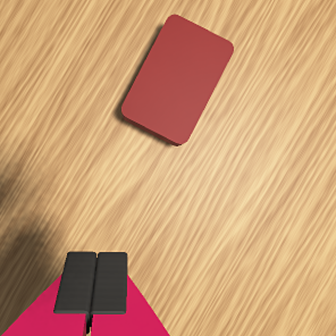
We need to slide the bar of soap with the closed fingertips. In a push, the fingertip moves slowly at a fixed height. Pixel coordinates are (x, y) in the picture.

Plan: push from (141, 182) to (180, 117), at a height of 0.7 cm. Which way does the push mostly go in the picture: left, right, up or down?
up

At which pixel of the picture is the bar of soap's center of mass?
(175, 82)

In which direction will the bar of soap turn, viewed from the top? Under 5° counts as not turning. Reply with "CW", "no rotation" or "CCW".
CCW
